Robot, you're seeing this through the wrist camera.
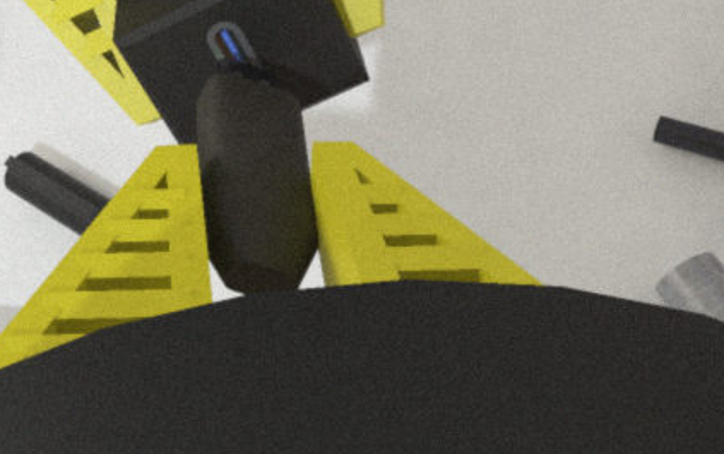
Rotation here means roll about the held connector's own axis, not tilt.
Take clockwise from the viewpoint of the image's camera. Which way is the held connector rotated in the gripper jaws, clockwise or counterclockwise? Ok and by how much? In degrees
22° clockwise
